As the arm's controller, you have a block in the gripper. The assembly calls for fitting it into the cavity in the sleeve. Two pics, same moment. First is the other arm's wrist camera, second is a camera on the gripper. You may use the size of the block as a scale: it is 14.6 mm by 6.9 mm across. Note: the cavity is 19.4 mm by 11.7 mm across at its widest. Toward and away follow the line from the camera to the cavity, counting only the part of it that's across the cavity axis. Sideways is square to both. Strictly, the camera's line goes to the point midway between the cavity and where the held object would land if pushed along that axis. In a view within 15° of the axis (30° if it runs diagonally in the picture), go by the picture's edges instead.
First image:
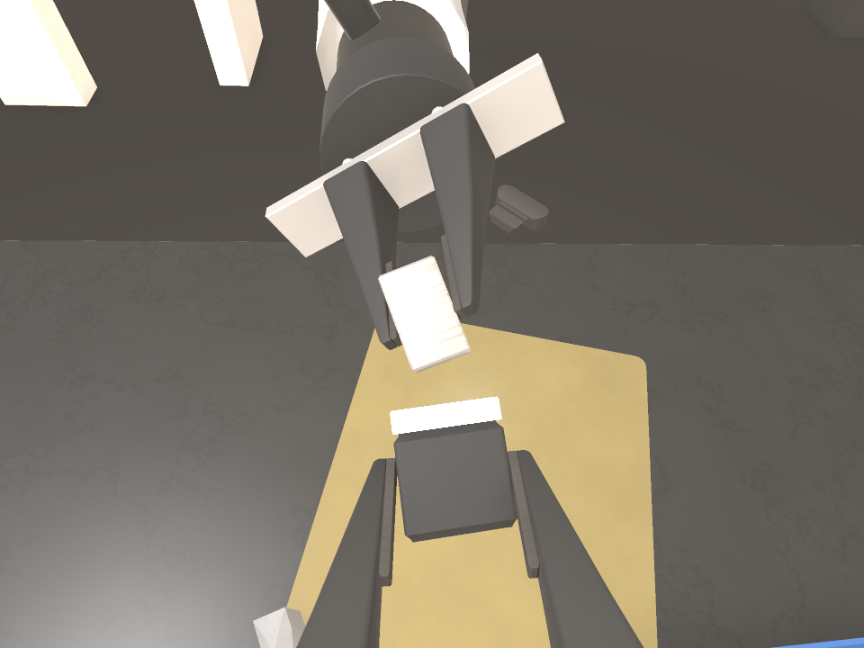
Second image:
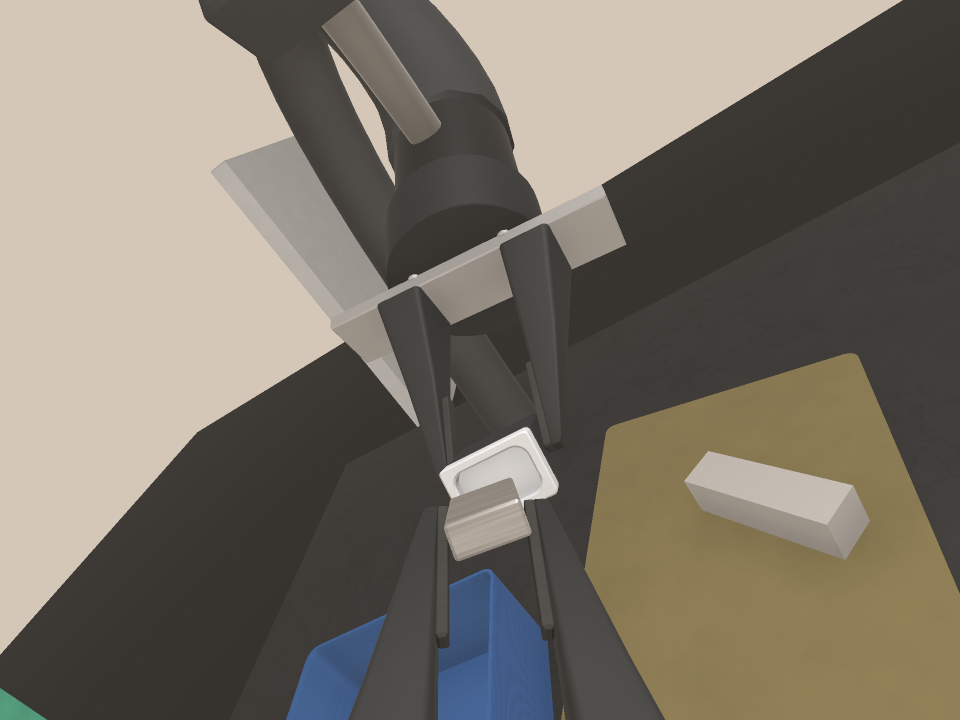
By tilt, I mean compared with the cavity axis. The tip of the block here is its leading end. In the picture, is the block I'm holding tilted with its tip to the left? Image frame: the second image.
Yes
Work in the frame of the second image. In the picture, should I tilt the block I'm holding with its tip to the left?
No
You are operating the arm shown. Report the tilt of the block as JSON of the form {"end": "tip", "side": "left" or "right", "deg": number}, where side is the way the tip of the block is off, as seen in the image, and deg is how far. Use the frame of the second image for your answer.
{"end": "tip", "side": "left", "deg": 7}
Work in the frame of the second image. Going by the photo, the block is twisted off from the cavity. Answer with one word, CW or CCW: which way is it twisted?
CW
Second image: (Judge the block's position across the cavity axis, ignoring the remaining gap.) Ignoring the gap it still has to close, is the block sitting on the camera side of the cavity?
No
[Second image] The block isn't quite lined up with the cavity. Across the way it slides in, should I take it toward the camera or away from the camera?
toward
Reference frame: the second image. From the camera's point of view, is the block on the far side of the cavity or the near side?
The far side
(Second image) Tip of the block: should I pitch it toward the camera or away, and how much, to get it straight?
Toward, 11°
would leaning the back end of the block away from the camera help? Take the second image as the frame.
yes
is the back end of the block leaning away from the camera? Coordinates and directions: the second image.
no
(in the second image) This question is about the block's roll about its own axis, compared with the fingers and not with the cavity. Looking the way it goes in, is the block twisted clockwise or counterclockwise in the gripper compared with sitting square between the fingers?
It's twisted counterclockwise in the gripper.
